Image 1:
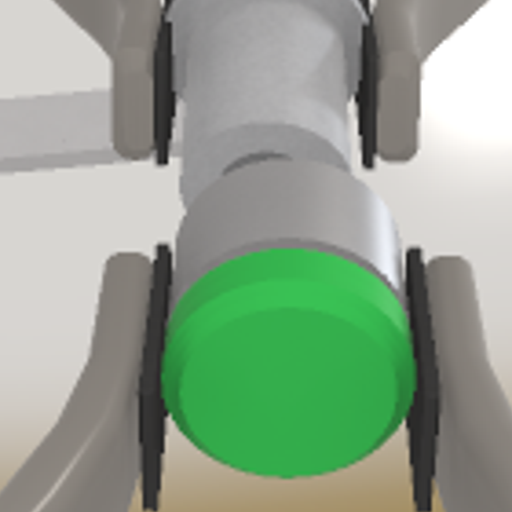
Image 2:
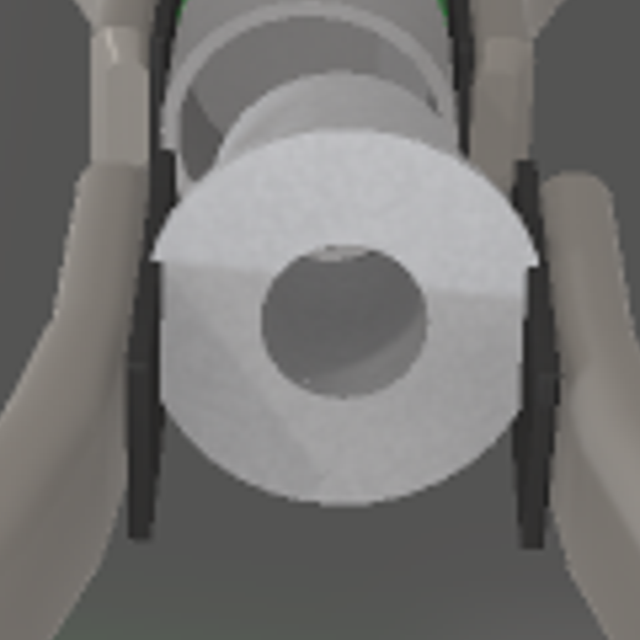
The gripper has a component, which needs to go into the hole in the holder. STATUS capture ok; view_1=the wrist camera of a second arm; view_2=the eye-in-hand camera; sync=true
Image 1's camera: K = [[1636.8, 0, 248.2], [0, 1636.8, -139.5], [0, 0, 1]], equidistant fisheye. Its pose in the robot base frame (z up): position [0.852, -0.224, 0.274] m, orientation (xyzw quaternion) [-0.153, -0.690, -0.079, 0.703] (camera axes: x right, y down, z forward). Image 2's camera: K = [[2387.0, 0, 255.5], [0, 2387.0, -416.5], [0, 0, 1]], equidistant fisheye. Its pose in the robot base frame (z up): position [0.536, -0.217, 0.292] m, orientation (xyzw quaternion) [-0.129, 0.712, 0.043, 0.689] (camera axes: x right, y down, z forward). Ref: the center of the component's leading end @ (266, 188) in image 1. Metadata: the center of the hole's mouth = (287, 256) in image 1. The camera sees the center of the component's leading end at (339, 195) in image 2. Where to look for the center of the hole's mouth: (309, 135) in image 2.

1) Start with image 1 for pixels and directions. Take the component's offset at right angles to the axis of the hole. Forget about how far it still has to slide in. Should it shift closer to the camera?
No
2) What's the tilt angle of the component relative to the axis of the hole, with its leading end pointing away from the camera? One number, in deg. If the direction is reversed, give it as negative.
11
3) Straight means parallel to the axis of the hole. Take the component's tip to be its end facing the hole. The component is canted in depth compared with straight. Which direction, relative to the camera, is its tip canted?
Away from the camera
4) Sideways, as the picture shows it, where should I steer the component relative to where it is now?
Further right
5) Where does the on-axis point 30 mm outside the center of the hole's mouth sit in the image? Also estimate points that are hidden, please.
(287, 121)
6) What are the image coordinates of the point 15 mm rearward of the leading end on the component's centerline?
(266, 105)
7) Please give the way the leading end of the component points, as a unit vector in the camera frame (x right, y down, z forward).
[-0.01, 0.50, -0.87]
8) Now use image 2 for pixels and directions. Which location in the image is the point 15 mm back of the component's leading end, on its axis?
(341, 260)
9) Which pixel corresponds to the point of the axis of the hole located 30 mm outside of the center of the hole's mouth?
(302, 330)
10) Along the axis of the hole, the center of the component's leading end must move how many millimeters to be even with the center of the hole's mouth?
12.1 mm
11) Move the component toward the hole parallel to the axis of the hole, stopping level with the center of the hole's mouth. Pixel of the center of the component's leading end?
(339, 124)
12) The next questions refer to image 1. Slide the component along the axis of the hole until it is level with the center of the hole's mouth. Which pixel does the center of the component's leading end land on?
(265, 247)
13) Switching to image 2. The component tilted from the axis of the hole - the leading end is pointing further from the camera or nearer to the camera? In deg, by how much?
11 deg further
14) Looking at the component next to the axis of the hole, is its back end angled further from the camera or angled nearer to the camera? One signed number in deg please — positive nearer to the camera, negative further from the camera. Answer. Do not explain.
11
